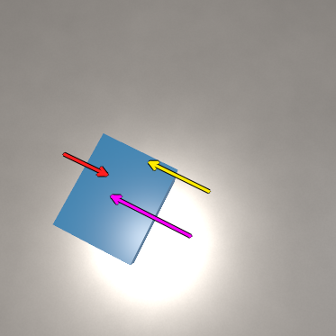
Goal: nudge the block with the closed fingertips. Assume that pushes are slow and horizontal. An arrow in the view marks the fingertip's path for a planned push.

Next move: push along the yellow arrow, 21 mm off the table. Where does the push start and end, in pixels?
From (208, 191) to (149, 162)

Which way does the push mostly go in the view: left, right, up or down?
left

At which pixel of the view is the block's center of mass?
(119, 201)

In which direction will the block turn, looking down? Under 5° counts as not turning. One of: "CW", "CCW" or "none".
CCW
